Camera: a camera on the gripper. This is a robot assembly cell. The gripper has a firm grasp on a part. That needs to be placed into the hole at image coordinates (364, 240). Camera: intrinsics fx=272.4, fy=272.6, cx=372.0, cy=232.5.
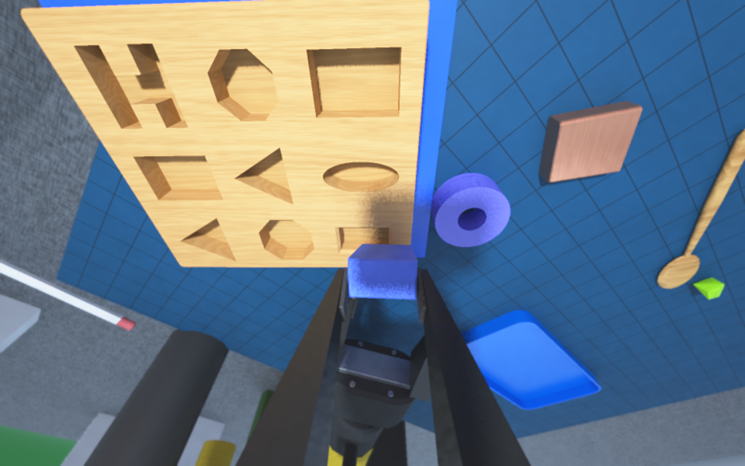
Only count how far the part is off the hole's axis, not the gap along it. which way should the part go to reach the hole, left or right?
left

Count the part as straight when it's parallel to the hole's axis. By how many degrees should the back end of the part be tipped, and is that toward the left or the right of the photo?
4°, toward the right.

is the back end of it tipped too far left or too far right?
left

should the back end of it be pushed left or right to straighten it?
right

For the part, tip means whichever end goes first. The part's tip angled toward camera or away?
away

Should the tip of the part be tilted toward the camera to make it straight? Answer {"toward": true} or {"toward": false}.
{"toward": true}

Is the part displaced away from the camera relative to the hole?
Yes
